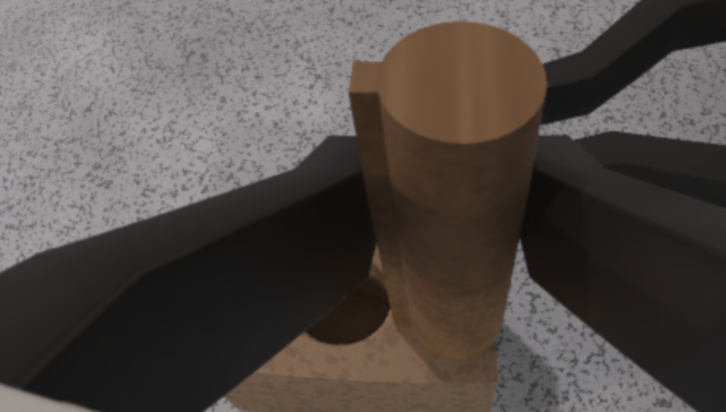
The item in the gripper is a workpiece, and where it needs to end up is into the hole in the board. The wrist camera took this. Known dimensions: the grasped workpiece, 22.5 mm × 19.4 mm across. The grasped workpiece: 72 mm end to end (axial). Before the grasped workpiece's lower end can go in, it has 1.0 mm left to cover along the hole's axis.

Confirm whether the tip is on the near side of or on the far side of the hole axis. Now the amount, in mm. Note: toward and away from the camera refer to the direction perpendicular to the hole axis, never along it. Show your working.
Tip at (456, 316), hole at (340, 297)
Gap along the axis ≈ 1.0 mm
Pushed straight in, it lands at (456, 317)
Its miss has a component of 40.0 px to the near side
Scale that way ≈ 4.23 px/mm
Offset = 40.0 / 4.23 = 9.5 mm
Final answer: 9.5 mm to the near side
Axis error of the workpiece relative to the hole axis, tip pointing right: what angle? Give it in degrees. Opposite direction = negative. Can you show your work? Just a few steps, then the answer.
Tip at (456, 316)
50 mm back along its center line: (459, 184)
If it were straight, that would be at (459, 184)
The difference has a component of 0.0 px left
At about 7.04 px/mm, that's 0.0 / 7.04 = 0.0 mm
Its top leans asin(0.0 / 50) = 0° that way
Final answer: 0
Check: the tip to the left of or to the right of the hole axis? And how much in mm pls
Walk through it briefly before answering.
Tip at (456, 316), hole at (340, 297)
Gap along the axis ≈ 1.0 mm
Pushed straight in, it lands at (456, 317)
Its miss has a component of 110.4 px right
Scale that way ≈ 4.71 px/mm
Offset = 110.4 / 4.71 = 23.4 mm
Final answer: 23.4 mm right
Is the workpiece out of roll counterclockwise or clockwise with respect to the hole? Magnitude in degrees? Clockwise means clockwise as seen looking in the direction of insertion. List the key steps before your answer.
Across its tip, its midline runs from (402, 315) to (510, 314)
Matched to the hole, that would run from (402, 315) to (510, 314)
So it's rolled about 0°
Final answer: 0 degrees
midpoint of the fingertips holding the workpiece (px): (448, 186)
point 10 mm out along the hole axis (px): (333, 277)
